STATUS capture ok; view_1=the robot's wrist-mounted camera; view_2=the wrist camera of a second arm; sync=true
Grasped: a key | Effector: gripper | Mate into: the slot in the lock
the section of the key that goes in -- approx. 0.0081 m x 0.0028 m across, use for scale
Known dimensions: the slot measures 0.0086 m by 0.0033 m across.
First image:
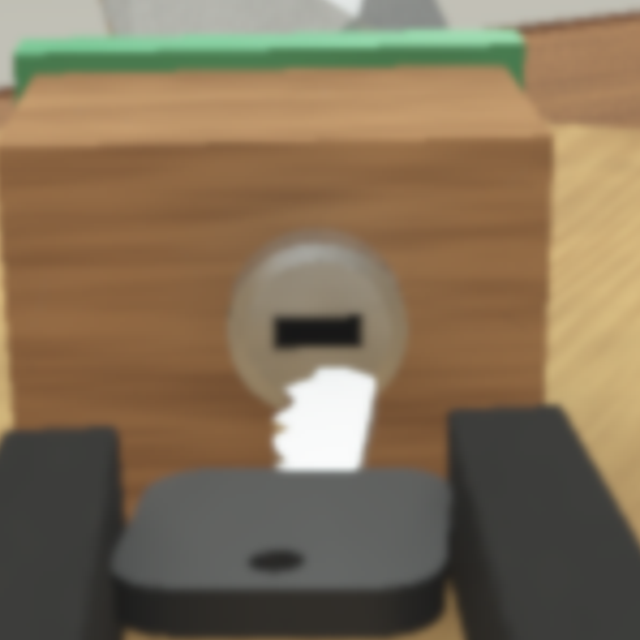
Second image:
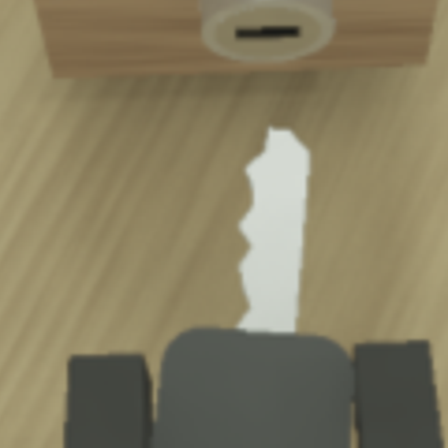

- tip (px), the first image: [332, 384]
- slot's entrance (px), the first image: [317, 331]
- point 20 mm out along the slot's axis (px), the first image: [325, 398]
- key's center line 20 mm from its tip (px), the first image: [311, 460]
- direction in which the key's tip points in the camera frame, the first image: [0.11, -0.37, 0.92]
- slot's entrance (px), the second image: [267, 32]
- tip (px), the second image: [278, 134]
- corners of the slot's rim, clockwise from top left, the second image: [234, 27], [300, 25], [300, 37], [234, 39]
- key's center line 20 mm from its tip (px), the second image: [265, 282]
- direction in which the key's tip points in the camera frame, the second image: [0.09, -0.89, 0.45]
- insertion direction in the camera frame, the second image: [-0.03, -0.89, 0.45]
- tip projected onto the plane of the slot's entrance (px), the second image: [274, 34]
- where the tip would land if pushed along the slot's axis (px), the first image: [326, 337]
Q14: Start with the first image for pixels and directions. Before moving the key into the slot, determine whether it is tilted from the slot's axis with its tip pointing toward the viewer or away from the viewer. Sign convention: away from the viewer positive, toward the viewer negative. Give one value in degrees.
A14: +1.1
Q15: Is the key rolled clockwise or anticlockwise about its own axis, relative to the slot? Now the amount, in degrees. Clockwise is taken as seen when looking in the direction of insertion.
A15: 1.6° anticlockwise
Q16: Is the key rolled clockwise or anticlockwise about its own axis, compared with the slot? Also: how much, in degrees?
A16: 1.6° anticlockwise
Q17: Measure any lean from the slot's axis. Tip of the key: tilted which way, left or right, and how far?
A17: 7.0° to the right
